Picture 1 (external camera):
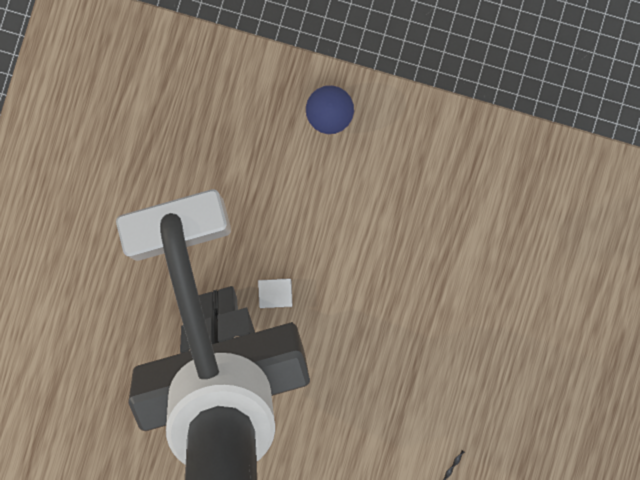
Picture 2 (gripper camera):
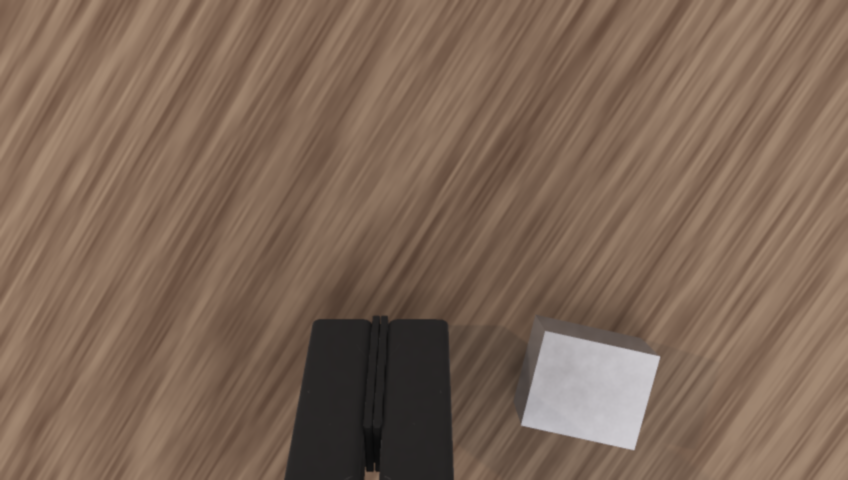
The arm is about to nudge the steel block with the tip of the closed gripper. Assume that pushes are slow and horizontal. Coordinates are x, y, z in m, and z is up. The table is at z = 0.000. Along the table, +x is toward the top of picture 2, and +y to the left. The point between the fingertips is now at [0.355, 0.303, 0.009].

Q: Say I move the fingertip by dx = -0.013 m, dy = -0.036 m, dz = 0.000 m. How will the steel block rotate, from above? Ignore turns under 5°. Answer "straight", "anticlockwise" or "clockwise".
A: anticlockwise
